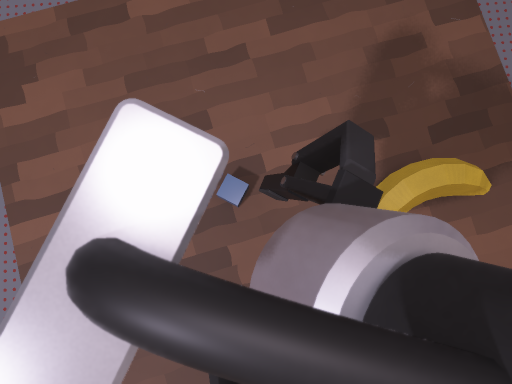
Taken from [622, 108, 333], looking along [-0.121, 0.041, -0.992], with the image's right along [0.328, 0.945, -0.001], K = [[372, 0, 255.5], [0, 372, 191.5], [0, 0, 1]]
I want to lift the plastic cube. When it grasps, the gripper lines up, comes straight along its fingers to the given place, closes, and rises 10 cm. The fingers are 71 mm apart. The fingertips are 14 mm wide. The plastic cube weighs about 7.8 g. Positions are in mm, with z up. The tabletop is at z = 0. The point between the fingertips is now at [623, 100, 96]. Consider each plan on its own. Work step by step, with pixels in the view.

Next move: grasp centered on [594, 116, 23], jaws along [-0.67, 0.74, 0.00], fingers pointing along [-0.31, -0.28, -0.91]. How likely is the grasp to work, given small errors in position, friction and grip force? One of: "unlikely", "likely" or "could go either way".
Open fingertips: [234, 242] and [275, 167]
Their height above the table: 23 mm
Way in: clear.
Between the pads: nothing. They close 15 mm short of it.
Answer: unlikely

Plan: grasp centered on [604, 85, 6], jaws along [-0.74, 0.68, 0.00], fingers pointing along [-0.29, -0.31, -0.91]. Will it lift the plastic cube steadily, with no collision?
Open fingertips: [208, 267] and [241, 192]
Their height above the table: 6 mm
Way in: a finger hits the plastic cube at [248, 184].
Answer: No

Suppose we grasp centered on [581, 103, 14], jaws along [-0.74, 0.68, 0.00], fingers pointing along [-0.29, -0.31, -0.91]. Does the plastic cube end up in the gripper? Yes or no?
Open fingertips: [218, 235] and [251, 160]
Their height above the table: 14 mm
Way in: clear.
The fingers overlap it by 9 mm from their tips.
Width at the pads: 21 mm
Once gripped, the pads press on it head-on.
Weight: about 7.8 g
Center of mass: [233, 190]
The pads can hold that.
Answer: Yes

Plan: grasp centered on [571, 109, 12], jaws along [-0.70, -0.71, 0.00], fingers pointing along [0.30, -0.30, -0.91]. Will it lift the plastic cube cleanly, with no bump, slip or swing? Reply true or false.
Open fingertips: [201, 167] and [274, 201]
Their height above the table: 12 mm
Way in: clear.
The fingers overlap it by 10 mm from their tips.
Width at the pads: 20 mm
Once gripped, the pads press on it head-on.
Weight: about 7.8 g
Center of mass: [233, 190]
The pads can hold that.
Answer: true

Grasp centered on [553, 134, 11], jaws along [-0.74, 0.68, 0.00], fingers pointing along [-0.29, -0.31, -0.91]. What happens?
Open fingertips: [242, 193] and [274, 121]
Their height above the table: 11 mm
Way in: a finger hits the plastic cube at [244, 193].
Answer: A finger hits the plastic cube on the way in.
